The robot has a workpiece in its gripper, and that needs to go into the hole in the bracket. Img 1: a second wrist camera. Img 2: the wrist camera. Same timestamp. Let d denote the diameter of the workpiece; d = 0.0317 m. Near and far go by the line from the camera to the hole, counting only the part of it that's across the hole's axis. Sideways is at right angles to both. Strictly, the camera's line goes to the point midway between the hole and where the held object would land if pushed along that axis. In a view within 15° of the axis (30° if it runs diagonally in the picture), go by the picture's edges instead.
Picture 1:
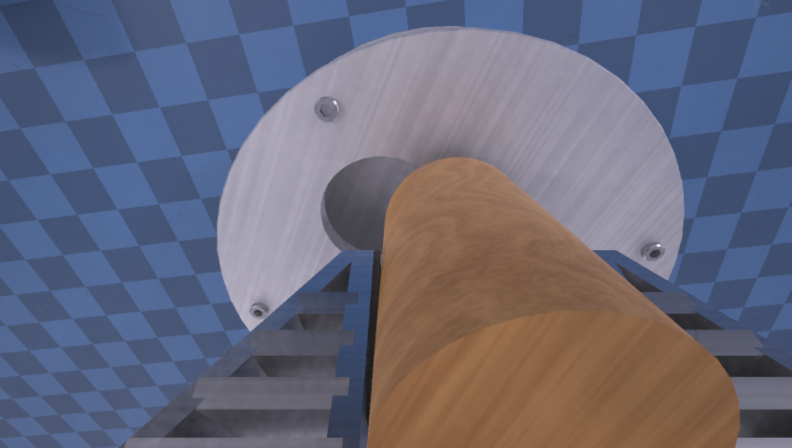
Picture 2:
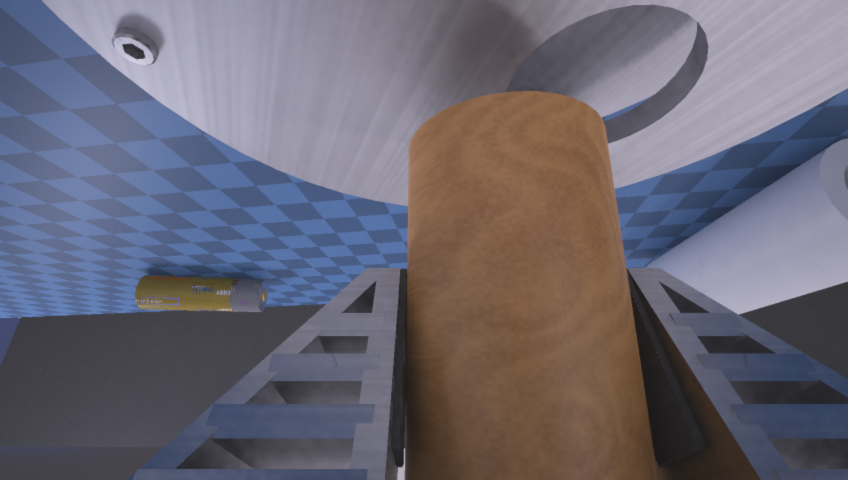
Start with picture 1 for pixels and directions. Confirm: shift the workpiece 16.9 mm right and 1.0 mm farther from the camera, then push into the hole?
No. That move goes the wrong way. Tilt the workpiece's tail end 8 deg farther from the camera, pivoting on its tip. Shift the workpiece 16.9 mm left and 1.0 mm farther from the camera. Then slide it straight in.
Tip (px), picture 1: (454, 226)
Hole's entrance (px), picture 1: (382, 215)
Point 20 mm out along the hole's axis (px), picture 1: (378, 261)
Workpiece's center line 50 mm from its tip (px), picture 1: (530, 418)
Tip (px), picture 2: (502, 151)
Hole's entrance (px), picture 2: (597, 93)
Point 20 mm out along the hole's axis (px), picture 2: (622, 193)
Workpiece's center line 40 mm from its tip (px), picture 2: (518, 408)
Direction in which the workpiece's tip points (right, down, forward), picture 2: [0.00, -0.96, 0.28]
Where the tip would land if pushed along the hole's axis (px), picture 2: (497, 105)
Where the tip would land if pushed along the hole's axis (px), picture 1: (448, 206)
